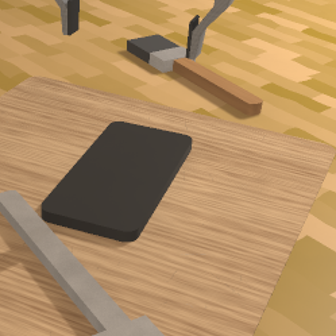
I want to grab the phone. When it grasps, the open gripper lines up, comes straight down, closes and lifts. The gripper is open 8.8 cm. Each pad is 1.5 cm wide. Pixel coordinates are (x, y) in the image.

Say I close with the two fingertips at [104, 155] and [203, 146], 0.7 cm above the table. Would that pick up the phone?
No
